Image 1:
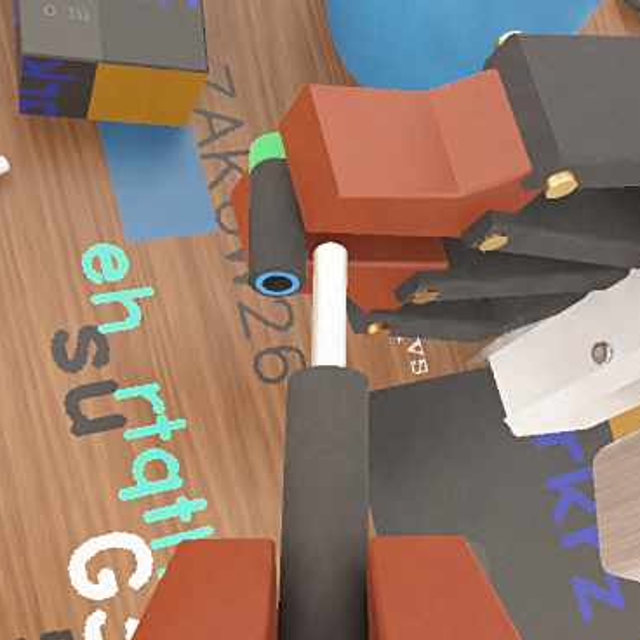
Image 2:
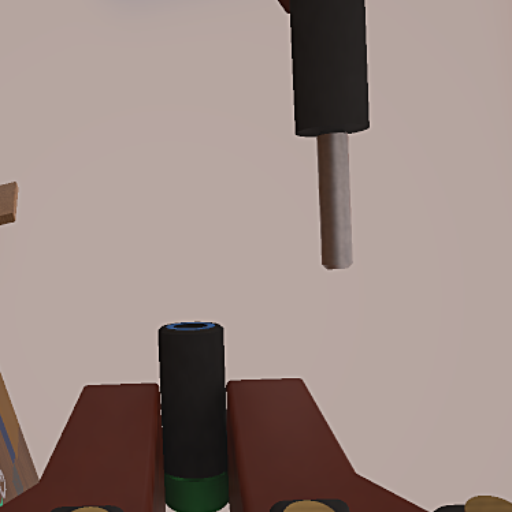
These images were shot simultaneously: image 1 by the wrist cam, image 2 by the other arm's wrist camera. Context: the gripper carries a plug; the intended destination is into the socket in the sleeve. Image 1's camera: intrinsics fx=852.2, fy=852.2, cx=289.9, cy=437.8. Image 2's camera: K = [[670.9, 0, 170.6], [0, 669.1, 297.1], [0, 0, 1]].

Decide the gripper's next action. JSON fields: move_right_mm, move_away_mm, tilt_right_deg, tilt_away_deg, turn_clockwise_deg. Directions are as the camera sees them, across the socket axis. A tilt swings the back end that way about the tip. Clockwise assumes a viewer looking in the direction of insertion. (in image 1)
{"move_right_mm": -7.1, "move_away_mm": 18.5, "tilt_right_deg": 2, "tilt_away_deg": 0, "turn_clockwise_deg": 0}
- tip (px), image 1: x=330, y=249
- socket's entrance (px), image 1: x=277, y=283
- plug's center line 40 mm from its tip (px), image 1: x=324, y=572
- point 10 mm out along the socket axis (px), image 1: x=277, y=344
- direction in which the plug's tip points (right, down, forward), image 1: [0.03, -0.93, 0.36]
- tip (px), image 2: x=337, y=268
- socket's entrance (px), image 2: x=190, y=326
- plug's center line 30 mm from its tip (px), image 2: x=328, y=36
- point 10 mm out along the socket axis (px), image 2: x=187, y=249
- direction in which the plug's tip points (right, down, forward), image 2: [0.06, 1.00, 0.07]
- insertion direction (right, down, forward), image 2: [0.04, 0.99, 0.11]
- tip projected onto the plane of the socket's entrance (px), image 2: x=338, y=318
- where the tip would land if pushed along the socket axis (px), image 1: x=329, y=204
